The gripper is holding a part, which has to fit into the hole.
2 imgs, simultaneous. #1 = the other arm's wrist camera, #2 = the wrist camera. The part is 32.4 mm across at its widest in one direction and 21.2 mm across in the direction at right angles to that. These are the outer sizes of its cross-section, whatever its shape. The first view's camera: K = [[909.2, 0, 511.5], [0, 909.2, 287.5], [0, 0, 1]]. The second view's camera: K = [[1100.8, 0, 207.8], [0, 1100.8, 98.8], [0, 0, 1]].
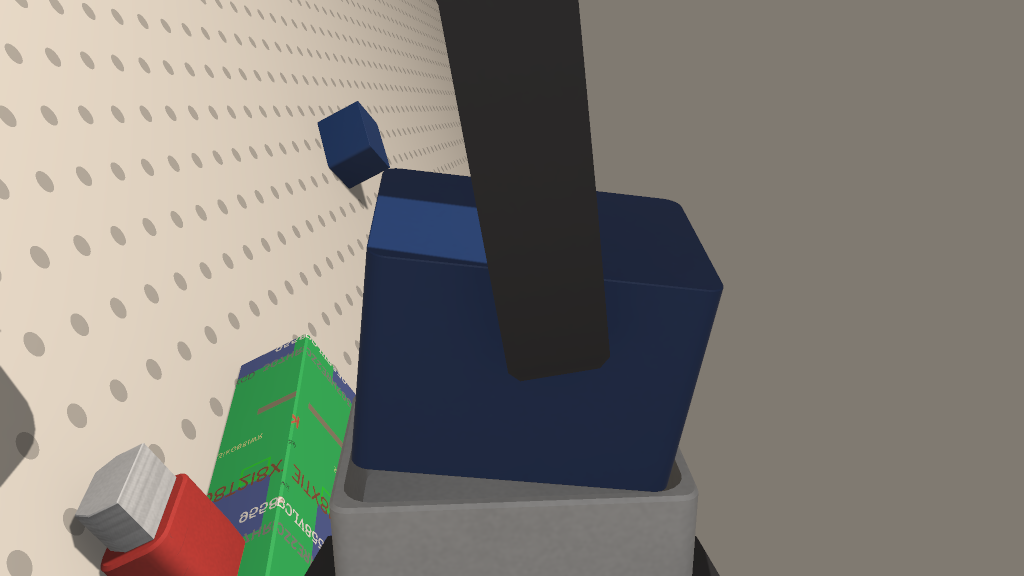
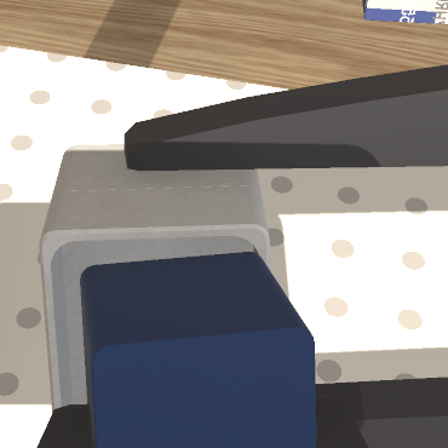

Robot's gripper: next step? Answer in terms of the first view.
Swing the part's back end 8 degrees to the left and 7 degrees further from the camera, pivoting on its leading end. Shift the part 2 mm further from the camera. Then slide it straight in.
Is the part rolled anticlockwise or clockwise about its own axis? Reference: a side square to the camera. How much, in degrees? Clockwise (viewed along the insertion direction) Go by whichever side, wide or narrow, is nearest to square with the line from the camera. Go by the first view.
8 degrees anticlockwise
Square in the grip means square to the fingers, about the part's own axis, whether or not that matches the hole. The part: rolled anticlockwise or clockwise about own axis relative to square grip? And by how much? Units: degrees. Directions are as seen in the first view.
1 degree anticlockwise
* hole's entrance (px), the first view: x=509, y=436
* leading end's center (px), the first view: x=508, y=417
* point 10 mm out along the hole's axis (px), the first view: x=508, y=356
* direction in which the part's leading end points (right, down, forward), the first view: [-0.14, 0.87, 0.47]
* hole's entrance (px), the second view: x=159, y=372
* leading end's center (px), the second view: x=178, y=390
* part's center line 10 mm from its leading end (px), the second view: x=190, y=430
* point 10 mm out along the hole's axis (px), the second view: x=158, y=421
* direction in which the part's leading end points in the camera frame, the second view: [-0.16, -0.17, 0.97]
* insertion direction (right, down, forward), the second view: [-0.03, -0.31, 0.95]
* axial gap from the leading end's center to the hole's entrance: 4 mm
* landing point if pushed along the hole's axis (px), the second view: x=178, y=373
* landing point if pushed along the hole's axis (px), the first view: x=508, y=446
